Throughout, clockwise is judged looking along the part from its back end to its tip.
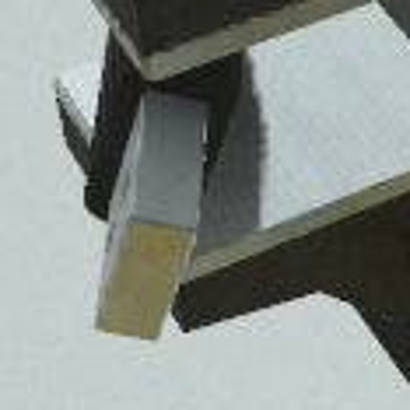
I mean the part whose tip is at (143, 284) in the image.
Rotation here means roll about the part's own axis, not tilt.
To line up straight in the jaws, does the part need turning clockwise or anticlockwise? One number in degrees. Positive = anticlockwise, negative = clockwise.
-18.2
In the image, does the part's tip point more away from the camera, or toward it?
Toward
